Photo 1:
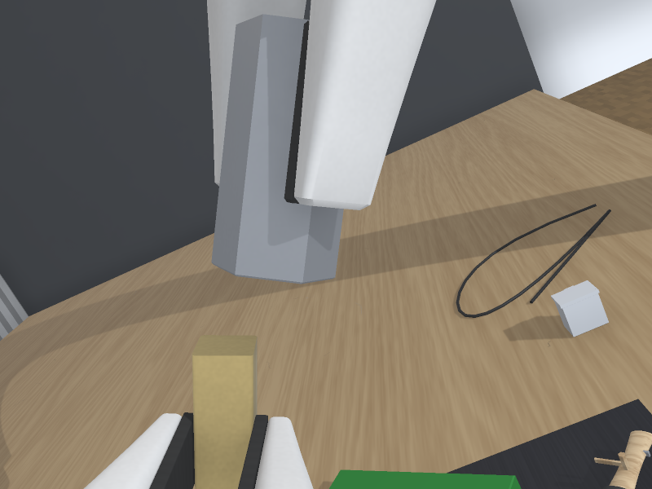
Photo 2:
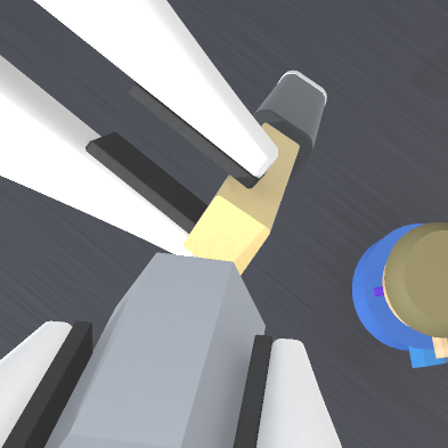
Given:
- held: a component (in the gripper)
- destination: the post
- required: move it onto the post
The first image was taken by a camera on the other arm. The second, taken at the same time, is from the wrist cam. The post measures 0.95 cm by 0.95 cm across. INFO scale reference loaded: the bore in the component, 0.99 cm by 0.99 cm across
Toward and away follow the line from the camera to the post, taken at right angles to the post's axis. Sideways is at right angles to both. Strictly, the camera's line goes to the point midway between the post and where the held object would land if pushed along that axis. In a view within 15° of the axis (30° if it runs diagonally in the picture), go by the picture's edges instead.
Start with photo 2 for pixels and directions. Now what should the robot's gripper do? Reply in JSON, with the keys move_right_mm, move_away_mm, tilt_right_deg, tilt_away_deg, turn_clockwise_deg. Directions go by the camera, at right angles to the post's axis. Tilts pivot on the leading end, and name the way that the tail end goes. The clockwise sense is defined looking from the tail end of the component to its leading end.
{"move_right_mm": -0.4, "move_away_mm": -7.7, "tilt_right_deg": -4, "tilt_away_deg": -7, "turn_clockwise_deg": -32}
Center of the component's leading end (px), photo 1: [273, 271]
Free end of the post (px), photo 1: [225, 345]
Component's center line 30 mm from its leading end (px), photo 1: [294, 82]
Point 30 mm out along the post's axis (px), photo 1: [223, 158]
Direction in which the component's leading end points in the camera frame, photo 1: [-0.12, 0.99, 0.10]
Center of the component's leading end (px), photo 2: [190, 315]
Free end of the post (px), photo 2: [226, 238]
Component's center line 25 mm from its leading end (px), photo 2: [149, 434]
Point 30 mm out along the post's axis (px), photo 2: [186, 316]
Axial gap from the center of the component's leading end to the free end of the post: 11.9 mm
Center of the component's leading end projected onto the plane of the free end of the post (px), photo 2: [206, 284]
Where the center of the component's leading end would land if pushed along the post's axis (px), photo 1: [272, 342]

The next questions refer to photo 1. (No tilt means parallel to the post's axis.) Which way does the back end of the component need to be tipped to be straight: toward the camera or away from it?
The back end needs to be tipped toward the camera.

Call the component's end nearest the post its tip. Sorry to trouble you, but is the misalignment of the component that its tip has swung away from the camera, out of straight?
No
